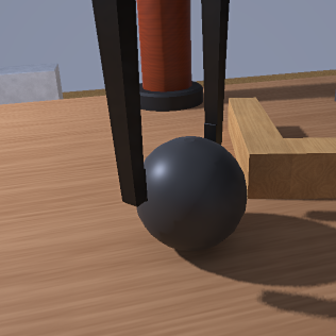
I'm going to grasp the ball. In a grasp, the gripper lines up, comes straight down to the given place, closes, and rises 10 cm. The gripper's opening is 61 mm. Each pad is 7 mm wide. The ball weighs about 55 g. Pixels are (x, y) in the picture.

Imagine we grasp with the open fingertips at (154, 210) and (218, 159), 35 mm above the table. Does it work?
Yes
